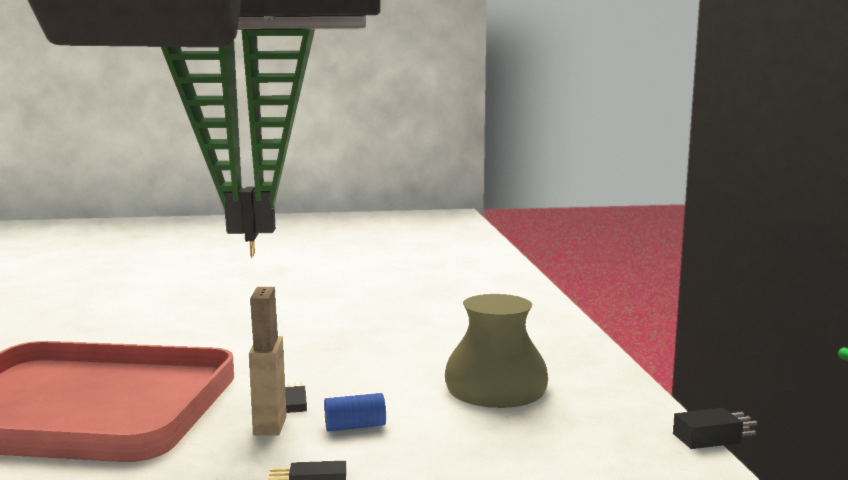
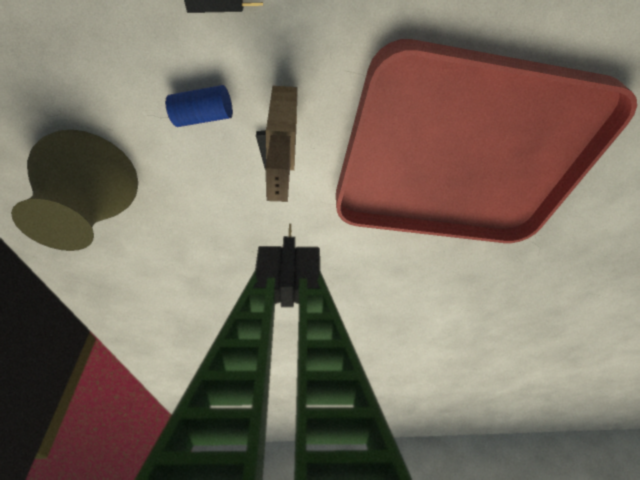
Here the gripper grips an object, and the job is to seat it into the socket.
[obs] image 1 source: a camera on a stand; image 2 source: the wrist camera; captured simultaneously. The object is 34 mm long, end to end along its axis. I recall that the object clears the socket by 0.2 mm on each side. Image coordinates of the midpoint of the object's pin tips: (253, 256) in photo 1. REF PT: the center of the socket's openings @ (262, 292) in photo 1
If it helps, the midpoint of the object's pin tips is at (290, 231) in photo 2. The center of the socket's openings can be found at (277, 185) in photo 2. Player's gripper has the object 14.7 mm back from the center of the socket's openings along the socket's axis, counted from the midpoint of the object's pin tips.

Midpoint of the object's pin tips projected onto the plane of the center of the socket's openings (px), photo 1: (254, 283)
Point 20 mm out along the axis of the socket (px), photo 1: (260, 253)
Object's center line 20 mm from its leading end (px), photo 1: (250, 217)
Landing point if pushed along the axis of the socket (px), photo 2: (291, 208)

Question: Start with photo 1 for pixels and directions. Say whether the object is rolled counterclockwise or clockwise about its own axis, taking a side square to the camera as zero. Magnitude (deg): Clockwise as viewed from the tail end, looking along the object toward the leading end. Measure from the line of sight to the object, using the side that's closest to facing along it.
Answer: Unclear from this view: somewhere between 32° clockwise and 4° clockwise. A closer look or another angle would help.
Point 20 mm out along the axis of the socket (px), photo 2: (273, 216)
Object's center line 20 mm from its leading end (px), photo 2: (288, 267)

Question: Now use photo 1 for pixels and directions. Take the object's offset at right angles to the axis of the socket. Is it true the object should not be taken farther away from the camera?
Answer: Yes

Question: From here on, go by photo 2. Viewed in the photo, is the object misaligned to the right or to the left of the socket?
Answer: Right

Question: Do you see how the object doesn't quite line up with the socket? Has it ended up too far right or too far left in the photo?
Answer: It's ended up too far right.

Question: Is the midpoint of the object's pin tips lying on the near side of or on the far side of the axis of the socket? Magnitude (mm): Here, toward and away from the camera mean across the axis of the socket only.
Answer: 11.2 mm to the far side

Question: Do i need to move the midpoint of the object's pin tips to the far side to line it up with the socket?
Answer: No
